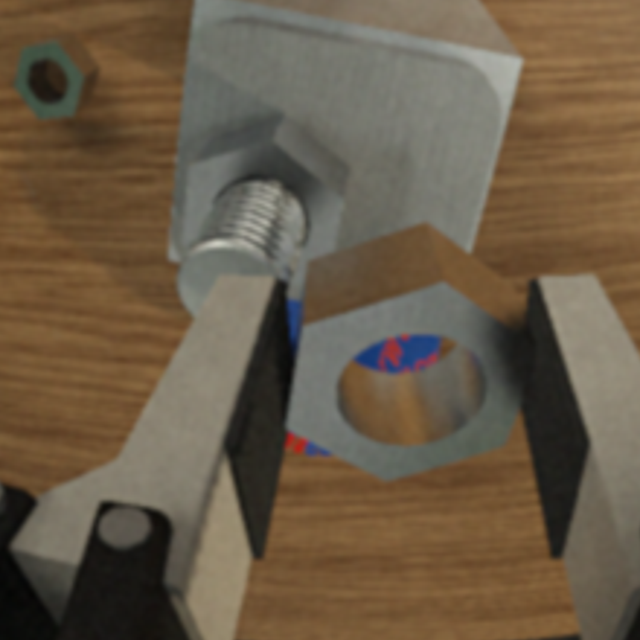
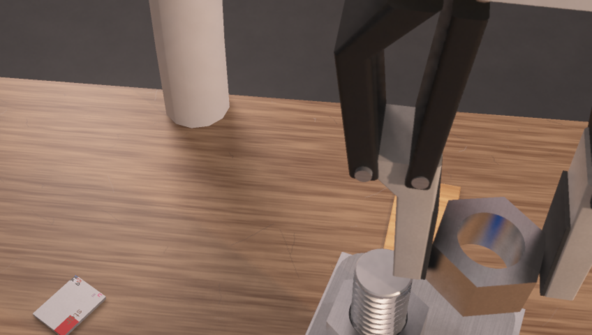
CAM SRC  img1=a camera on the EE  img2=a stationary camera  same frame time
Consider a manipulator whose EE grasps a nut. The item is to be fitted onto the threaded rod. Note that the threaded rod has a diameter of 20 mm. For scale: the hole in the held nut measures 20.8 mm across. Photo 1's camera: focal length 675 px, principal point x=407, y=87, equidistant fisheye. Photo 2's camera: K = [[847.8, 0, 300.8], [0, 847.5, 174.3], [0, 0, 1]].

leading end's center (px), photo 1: x=400, y=323
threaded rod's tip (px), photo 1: x=229, y=292
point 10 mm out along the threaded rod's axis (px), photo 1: x=214, y=325
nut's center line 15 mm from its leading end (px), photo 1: x=410, y=384
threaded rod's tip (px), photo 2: x=383, y=271
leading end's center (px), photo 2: x=476, y=271
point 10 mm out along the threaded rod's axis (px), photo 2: x=386, y=253
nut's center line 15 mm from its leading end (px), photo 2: x=489, y=243
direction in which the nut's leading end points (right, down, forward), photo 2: [-0.10, 0.64, 0.76]
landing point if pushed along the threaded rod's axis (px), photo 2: x=473, y=283
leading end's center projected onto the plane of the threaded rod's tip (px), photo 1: x=400, y=298
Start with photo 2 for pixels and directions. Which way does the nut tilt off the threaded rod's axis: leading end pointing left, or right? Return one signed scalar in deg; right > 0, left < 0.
-5.8
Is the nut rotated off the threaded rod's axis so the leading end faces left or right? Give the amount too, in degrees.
left, 5.8 degrees
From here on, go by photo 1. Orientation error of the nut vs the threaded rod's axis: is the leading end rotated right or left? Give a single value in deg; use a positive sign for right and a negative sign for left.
-5.6
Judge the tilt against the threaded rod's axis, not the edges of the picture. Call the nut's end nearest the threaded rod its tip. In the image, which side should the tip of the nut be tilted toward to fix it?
Right
